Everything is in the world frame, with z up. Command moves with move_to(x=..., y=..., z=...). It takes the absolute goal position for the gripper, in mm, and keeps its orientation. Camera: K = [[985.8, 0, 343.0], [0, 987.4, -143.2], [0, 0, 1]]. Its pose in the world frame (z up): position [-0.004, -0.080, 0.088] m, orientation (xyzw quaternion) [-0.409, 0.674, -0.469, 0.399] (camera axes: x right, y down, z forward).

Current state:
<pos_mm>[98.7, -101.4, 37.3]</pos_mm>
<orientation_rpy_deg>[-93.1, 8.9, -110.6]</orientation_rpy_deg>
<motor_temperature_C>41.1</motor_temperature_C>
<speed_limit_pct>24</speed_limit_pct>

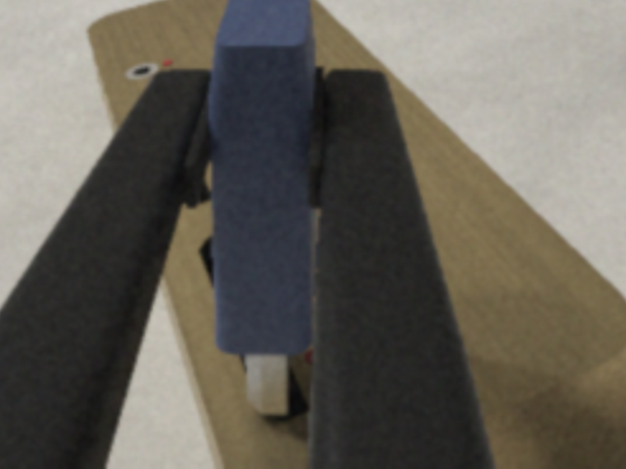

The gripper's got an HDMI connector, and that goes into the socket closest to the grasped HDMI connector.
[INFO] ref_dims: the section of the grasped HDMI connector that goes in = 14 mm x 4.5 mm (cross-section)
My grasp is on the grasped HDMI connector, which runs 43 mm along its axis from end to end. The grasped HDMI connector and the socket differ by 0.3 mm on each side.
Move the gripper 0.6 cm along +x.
move_to(x=104.7, y=-101.4, z=37.3)
